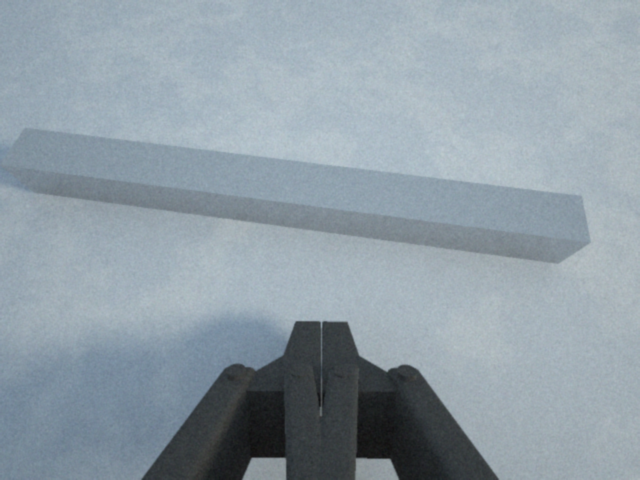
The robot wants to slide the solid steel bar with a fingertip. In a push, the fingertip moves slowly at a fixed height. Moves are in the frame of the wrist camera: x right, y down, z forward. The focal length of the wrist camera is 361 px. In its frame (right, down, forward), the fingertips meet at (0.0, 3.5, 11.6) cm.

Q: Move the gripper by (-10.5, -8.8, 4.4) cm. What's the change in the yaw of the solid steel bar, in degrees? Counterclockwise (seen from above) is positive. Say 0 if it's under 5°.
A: -15

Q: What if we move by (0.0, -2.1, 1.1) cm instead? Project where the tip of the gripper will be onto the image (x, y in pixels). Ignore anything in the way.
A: (321, 279)
